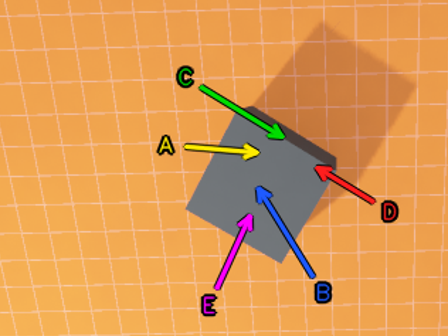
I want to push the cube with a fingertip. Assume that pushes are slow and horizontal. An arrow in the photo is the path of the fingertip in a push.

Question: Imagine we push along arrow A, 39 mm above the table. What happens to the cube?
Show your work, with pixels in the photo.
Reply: The push goes from [186, 146] to [256, 152].
In the photo, it goes mostly right.
The center of mass is at [266, 181]. Projected to the push's height, it's at [263, 185].
The push's line passes above the center of mass.
Pushing right, above the center of mass, turns it clockwise.
Answer: It slides, and turns clockwise by about 15° (seen from above).
